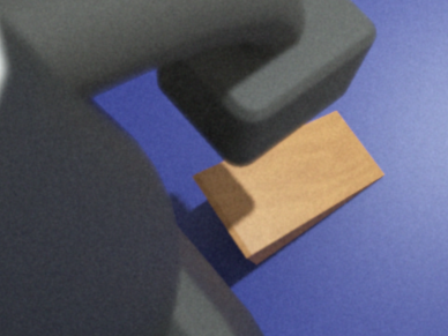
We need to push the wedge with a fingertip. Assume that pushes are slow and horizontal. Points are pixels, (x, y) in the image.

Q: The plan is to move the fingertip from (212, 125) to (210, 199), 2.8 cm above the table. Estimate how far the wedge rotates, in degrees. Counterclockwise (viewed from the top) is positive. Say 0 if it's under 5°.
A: 33
